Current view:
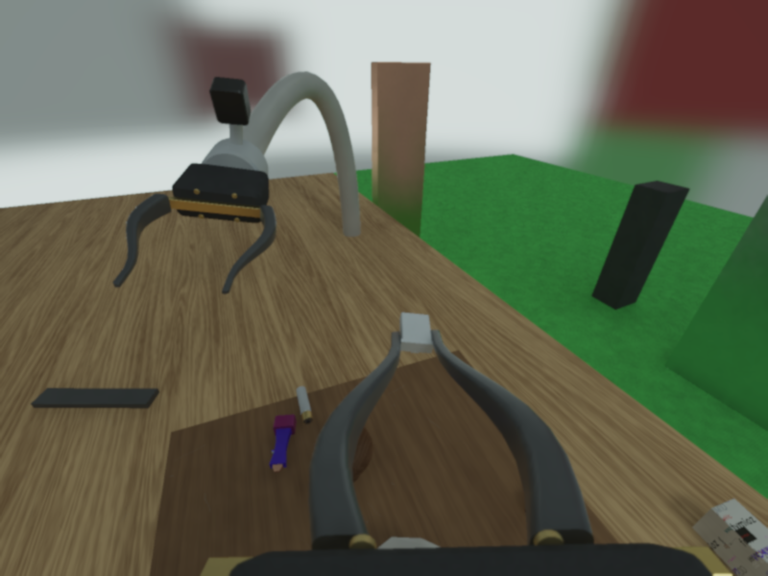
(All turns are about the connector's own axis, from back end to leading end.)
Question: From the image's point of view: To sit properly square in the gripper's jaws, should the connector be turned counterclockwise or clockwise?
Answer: Counterclockwise
